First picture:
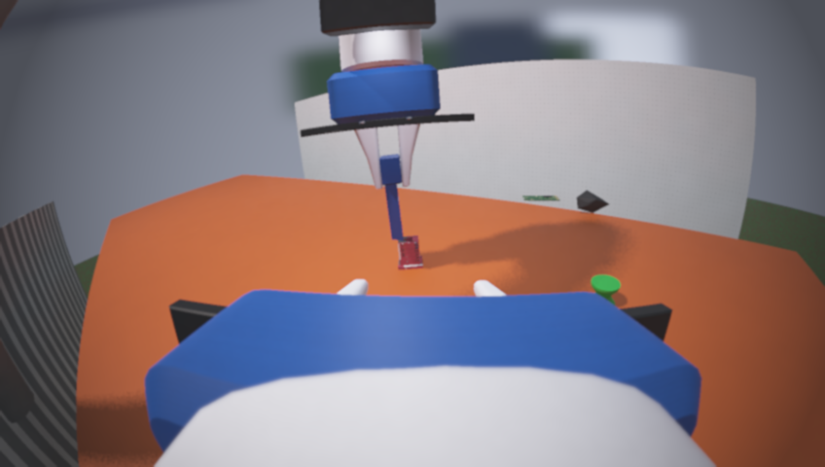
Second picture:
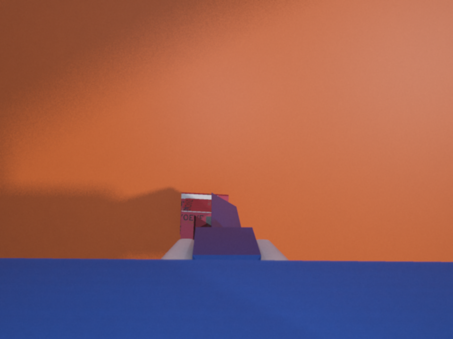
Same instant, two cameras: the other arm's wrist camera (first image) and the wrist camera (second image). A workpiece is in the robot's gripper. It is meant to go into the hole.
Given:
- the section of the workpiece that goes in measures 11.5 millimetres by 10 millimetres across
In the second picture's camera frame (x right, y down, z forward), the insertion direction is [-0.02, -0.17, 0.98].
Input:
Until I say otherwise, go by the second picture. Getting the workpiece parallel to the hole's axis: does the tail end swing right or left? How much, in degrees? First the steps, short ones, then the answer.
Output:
Tip at x=219, y=206
50 mm back along its center line: x=223, y=254
If it were straight, that would be at x=220, y=254
The difference has a component of 2.9 px right
At about 3.63 px/mm, that's 2.9 / 3.63 = 0.8 mm
Its tail end leans asin(0.8 / 50) = 1° that way, so its tip points left
Final answer: left, 1°
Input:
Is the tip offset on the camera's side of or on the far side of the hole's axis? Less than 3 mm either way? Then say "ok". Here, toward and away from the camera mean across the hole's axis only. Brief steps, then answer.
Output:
The second picture: tip at x=219, y=206, hole at x=202, y=230
The first picture: tip at x=399, y=238, hole at x=408, y=239
Let g be the gap along the axis, d the offset away from the second picture's camera, and s the offset to the right in the second picture
s ≈ 6.5 mm
In the second picture it looks -10.0 mm out along the axis: 0.32 g + 0.95 d - 0.06 s = -10.0
In the first picture it looks 1.4 mm out along the axis: 0.92 g + 0.39 d + 0.02 s = 1.4
Solving: g = 6.6 mm, d = -12.3 mm
Final answer: camera's side
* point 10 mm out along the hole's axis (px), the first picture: x=407, y=229
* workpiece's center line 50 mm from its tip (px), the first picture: x=392, y=180
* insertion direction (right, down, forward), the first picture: [0.07, 0.93, 0.36]
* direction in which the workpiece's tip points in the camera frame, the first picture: [0.09, 0.93, 0.35]
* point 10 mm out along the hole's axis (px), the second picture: x=201, y=238
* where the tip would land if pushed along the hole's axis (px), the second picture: x=219, y=202
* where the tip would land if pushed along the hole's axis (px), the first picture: x=400, y=245
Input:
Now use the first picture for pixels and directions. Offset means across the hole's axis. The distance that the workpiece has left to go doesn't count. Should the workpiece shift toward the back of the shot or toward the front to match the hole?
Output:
Toward the back
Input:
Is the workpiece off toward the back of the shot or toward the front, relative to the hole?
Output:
Toward the front
